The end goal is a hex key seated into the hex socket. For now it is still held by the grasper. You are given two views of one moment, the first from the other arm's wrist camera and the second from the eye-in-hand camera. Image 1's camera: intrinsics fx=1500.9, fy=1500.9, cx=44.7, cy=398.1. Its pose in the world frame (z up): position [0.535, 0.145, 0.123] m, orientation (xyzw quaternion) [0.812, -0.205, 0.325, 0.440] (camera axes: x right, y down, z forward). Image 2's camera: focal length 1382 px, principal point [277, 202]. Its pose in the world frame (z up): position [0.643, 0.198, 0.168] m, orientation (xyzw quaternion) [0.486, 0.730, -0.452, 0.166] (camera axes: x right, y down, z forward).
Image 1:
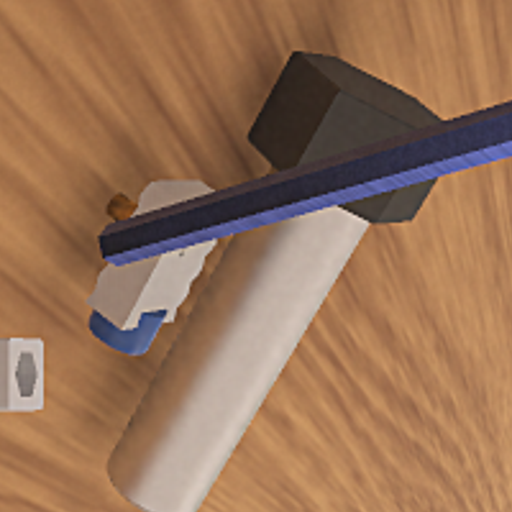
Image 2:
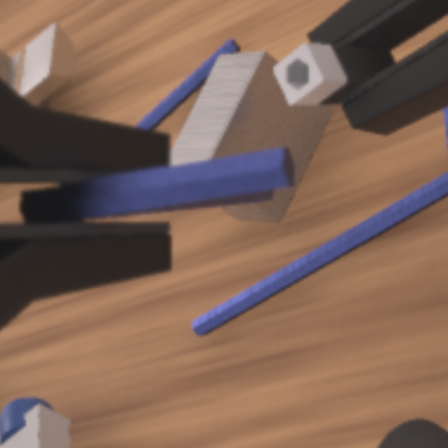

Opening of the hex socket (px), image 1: [26, 374]
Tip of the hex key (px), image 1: [110, 246]
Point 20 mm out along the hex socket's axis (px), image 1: [231, 374]
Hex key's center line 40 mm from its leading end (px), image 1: [472, 139]
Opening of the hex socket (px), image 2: [297, 74]
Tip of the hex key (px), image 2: [263, 189]
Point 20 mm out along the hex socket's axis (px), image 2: [210, 71]
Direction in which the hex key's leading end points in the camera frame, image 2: [0.29, -0.03, 0.96]
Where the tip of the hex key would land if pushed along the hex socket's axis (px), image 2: [277, 188]
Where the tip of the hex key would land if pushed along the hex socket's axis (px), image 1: [77, 247]
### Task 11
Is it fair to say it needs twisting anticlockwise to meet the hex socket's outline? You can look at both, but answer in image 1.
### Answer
Yes
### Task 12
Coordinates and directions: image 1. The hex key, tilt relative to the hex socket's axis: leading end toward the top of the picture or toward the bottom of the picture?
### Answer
Down
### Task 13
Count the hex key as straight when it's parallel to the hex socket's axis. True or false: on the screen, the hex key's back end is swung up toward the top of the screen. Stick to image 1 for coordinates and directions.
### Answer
True
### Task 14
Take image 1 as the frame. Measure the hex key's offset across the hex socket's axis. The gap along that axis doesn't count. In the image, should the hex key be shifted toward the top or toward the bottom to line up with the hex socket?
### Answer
Toward the bottom
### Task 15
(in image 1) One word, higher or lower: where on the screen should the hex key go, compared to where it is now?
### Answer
lower
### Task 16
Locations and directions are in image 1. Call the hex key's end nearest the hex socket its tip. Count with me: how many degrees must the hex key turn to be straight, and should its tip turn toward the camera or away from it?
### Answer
18.9 degrees, toward the camera.
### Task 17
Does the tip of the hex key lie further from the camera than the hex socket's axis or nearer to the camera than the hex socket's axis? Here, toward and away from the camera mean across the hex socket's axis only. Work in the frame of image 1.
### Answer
Further
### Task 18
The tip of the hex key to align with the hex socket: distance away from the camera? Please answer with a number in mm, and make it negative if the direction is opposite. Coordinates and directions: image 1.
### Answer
-13
